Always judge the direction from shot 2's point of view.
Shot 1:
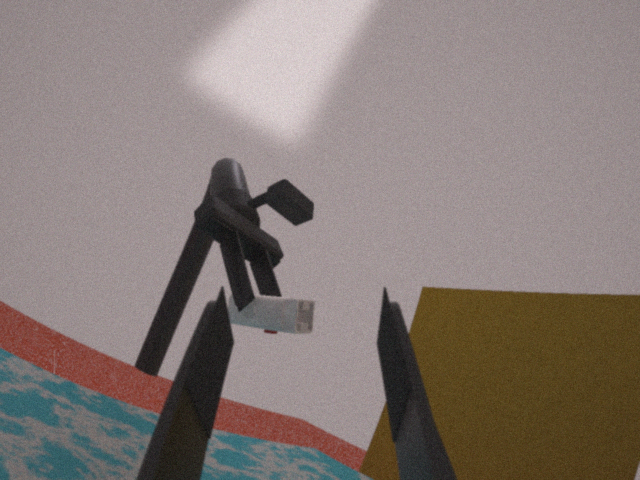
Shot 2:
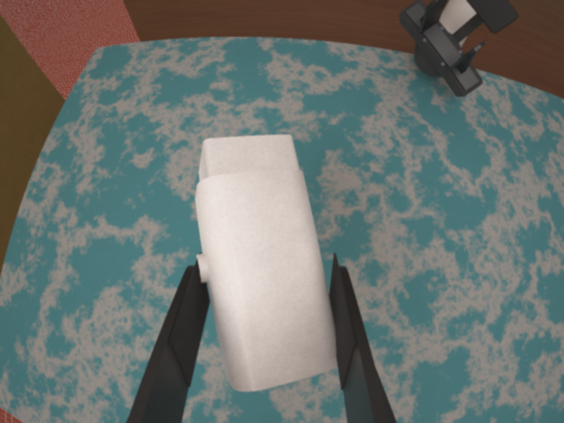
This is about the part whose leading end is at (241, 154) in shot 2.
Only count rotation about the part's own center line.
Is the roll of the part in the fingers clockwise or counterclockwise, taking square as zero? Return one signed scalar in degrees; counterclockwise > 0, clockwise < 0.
-17
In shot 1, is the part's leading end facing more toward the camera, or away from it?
Toward
